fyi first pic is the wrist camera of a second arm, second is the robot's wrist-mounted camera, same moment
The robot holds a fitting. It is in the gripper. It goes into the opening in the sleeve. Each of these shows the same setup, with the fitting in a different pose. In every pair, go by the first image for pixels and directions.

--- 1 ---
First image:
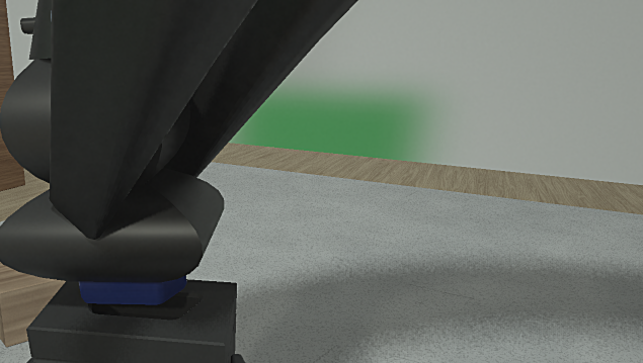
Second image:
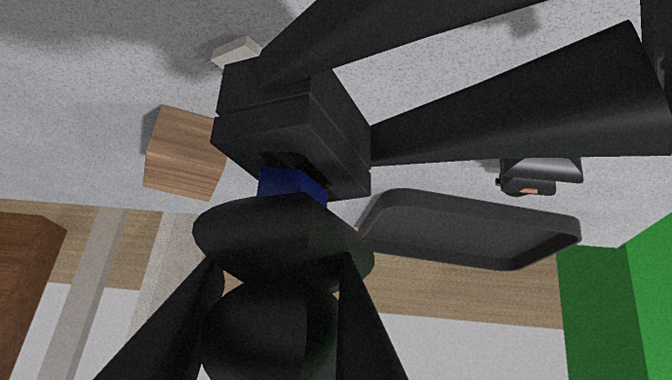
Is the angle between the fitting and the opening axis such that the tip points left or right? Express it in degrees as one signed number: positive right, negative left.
3

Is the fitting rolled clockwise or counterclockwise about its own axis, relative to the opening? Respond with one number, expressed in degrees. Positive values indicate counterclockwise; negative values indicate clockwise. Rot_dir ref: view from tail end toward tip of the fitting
-1

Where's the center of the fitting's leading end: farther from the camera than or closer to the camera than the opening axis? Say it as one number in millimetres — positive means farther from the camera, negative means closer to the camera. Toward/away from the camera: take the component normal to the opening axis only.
1.9
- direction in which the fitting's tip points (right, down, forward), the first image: [0.06, 0.93, 0.36]
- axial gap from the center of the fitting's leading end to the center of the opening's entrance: 1.2 mm

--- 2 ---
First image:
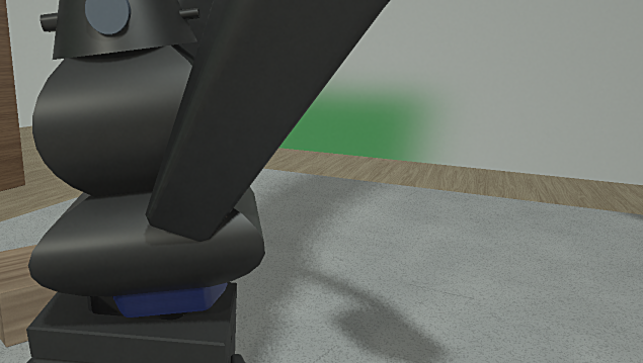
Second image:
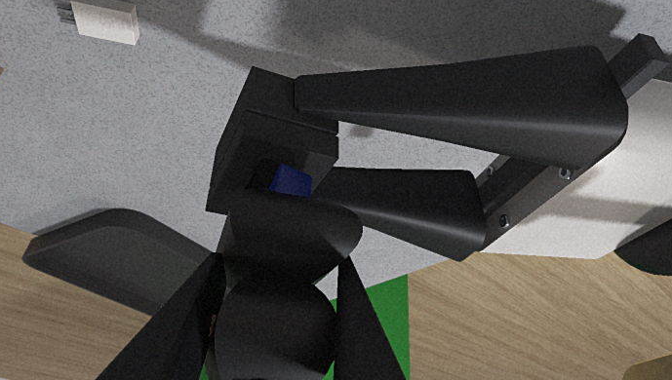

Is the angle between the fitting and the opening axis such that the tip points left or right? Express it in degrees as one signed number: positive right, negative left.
7

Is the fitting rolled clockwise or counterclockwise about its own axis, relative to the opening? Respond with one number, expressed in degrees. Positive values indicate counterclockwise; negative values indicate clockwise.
7

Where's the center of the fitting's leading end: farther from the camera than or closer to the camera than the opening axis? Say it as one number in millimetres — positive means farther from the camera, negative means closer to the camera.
-5.4
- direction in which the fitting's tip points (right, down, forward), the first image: [0.11, 0.92, 0.37]
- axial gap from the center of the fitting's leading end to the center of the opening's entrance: 2.7 mm

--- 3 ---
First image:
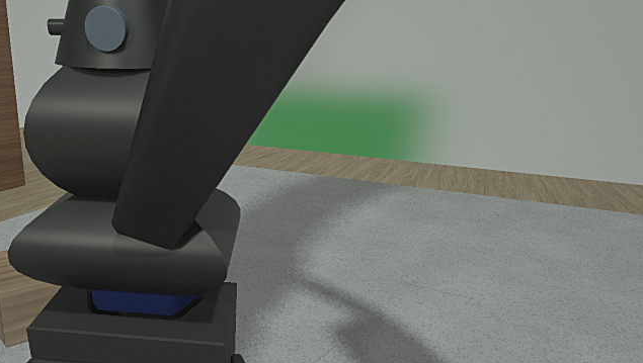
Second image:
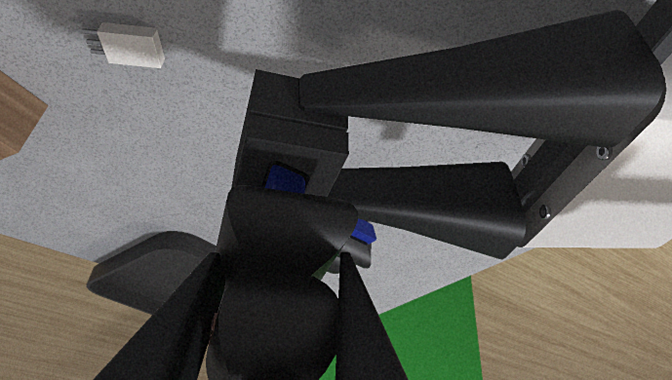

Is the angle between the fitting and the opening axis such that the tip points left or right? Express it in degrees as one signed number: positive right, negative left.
0

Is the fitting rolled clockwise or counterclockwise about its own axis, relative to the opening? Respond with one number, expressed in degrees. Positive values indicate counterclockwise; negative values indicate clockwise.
0

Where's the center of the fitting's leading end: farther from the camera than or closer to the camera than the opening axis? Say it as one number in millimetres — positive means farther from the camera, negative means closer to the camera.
0.2
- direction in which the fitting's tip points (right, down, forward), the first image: [-0.01, 0.91, 0.42]
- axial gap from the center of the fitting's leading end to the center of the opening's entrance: 0.2 mm

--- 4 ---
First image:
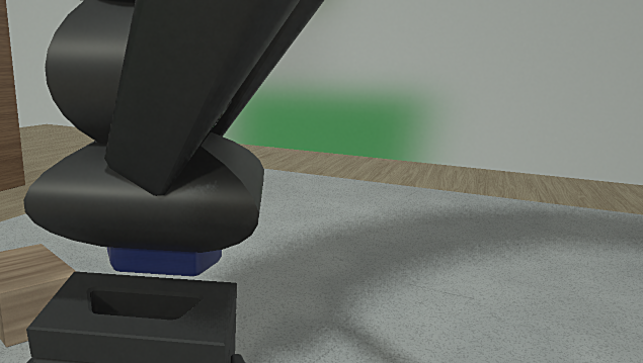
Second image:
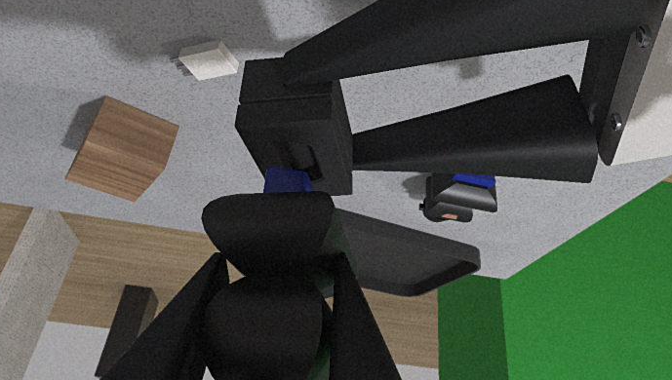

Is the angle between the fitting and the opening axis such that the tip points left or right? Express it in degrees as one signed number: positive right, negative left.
-1

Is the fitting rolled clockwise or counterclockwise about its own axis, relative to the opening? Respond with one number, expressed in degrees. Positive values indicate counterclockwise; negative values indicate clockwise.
0

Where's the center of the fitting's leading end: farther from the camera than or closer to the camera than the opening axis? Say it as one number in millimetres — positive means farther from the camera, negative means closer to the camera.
-2.2
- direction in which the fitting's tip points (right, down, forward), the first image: [-0.01, 0.92, 0.38]
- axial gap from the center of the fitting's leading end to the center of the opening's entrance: 10.0 mm
